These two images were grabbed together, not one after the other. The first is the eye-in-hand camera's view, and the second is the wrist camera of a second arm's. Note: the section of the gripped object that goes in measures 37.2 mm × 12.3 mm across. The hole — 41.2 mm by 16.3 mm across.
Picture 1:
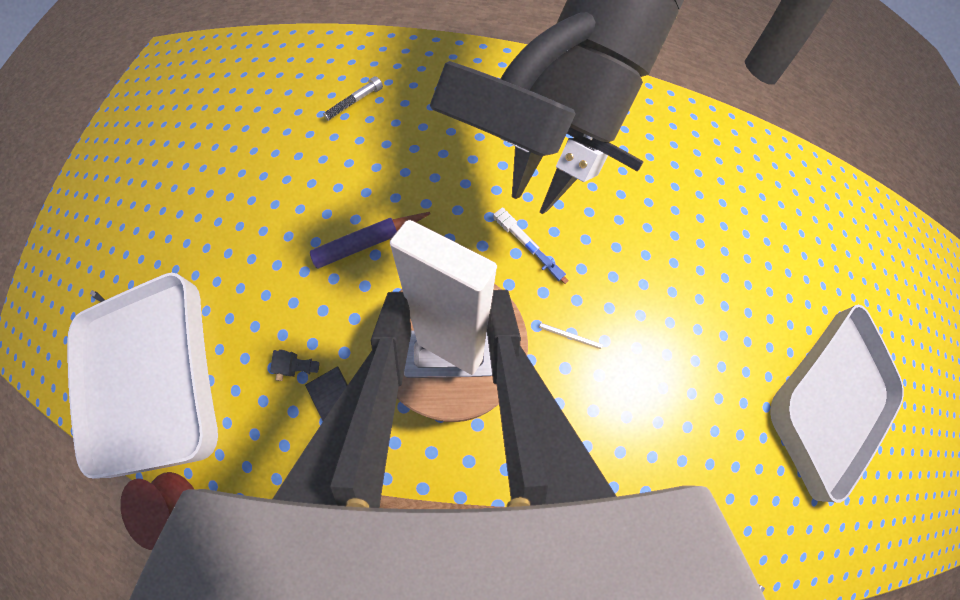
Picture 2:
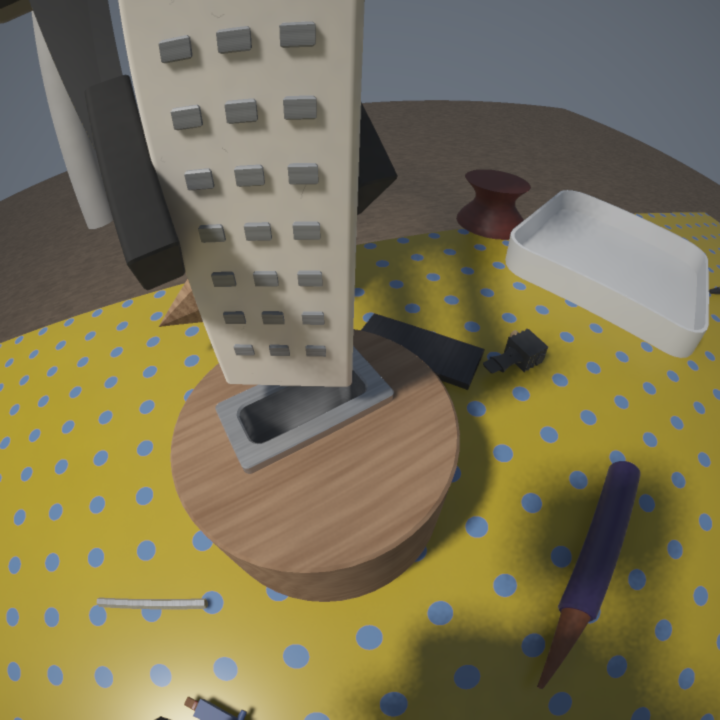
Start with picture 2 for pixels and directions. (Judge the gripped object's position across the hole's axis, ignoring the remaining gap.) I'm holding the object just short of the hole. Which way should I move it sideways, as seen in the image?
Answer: Right.
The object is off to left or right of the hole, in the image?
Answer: Left
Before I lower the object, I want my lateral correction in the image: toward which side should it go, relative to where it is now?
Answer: The right.
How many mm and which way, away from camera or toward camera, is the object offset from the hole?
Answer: 1.0 mm away from the camera.
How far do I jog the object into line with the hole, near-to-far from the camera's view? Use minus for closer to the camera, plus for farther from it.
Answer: -1.0 mm
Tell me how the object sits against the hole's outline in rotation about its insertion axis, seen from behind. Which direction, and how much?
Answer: Clockwise, 32 degrees
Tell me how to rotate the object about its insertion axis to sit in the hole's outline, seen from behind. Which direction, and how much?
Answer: Counterclockwise, 32 degrees
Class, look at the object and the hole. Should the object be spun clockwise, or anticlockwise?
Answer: anticlockwise
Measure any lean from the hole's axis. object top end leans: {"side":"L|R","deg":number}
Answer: {"side":"R","deg":2}
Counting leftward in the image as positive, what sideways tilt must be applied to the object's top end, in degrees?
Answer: 2°
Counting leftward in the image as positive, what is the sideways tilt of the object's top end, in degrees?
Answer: -2°
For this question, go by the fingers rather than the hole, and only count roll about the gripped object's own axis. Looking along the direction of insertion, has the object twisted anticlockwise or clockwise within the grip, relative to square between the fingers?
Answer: clockwise
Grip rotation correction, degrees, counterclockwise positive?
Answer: +32°
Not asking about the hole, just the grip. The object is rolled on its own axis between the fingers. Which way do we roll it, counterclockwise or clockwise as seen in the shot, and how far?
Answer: Counterclockwise, 32°
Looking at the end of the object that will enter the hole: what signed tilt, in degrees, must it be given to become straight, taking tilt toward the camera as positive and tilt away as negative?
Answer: 7°
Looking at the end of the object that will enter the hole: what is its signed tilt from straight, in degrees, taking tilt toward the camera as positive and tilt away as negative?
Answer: -7°
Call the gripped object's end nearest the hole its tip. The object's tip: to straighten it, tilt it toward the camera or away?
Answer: Toward, by 7°.
